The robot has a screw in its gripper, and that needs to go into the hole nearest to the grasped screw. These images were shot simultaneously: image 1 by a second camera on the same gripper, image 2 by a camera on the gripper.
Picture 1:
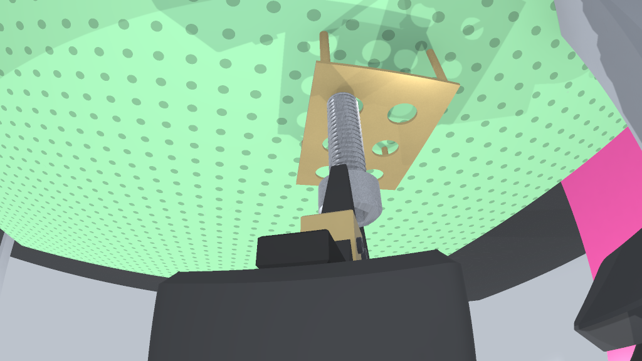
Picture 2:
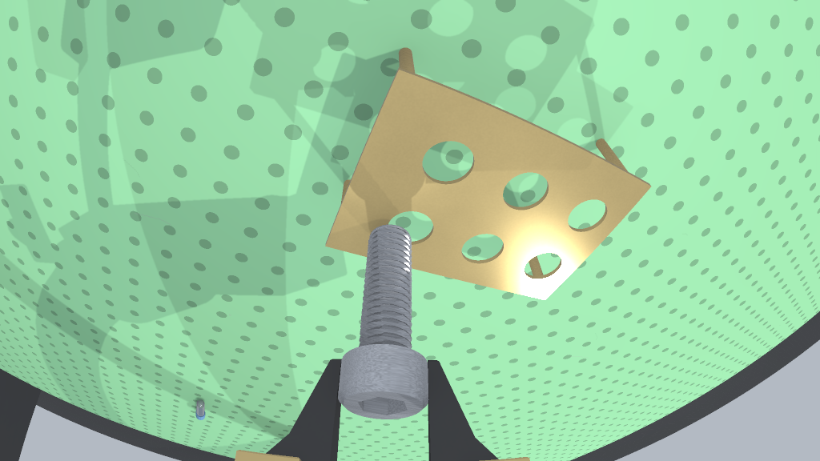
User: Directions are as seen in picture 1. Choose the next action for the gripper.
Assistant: Swing the screw's rear end 2° farther from the camera, pivoting on its tip. Shift the screw 2.4 mm right and 7.4 mm farther from the camera. Then push it straight in.
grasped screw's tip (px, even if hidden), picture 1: (342,103)
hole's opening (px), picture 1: (347,107)
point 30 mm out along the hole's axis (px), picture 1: (352,152)
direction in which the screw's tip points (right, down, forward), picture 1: [-0.01, -0.82, 0.57]
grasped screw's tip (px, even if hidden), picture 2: (390,238)
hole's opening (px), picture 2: (410,228)
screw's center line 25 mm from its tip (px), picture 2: (387,293)
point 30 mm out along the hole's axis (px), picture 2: (414,292)
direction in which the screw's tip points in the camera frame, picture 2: [0.00, -0.69, 0.72]
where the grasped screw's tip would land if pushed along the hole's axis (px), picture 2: (390,232)
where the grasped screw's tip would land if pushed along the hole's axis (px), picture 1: (341,98)

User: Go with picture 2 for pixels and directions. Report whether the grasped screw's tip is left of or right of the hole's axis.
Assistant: left
